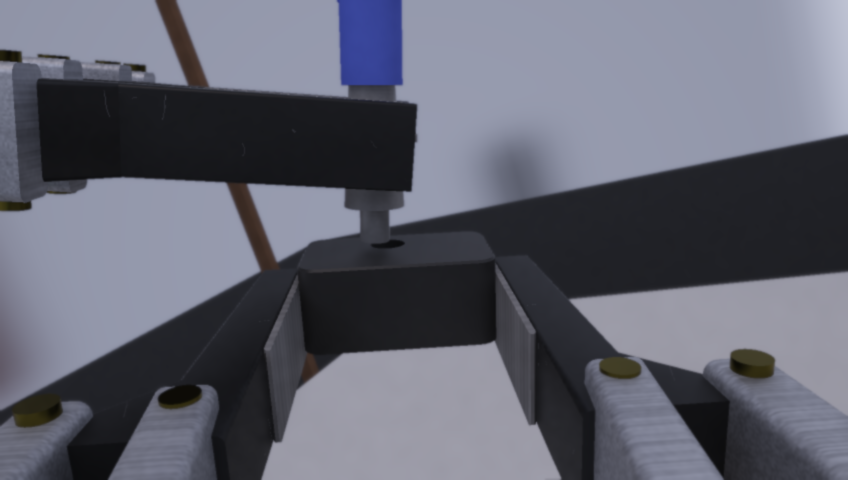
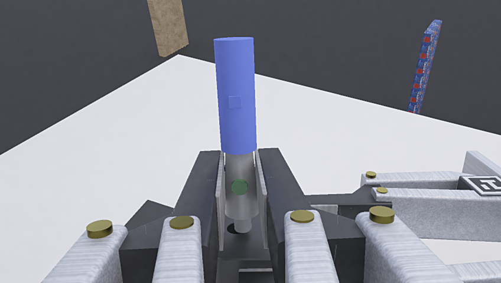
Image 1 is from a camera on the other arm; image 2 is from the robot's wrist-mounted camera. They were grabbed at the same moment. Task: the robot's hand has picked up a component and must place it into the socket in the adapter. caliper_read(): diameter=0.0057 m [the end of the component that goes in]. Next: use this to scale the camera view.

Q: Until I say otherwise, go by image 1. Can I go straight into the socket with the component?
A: Not yet. Swing the component's rear end 2.4° left, pivoting on its leading end. Move the component 2.4 mm right and 2.3 mm away from the camera. Then slide it straight in.
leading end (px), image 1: (375, 240)
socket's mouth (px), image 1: (387, 243)
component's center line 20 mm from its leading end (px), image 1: (372, 135)
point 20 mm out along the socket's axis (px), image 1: (381, 141)
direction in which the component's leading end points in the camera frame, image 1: [0.00, 0.97, 0.22]
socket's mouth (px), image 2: (236, 228)
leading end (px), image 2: (243, 228)
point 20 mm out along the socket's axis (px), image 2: (235, 176)
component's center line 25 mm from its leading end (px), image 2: (239, 160)
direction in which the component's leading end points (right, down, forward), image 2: [0.04, 0.94, 0.33]
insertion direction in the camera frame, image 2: [0.00, 0.93, 0.37]
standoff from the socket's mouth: 1.5 mm
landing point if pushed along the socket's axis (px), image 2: (243, 232)
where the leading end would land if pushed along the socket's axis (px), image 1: (375, 247)
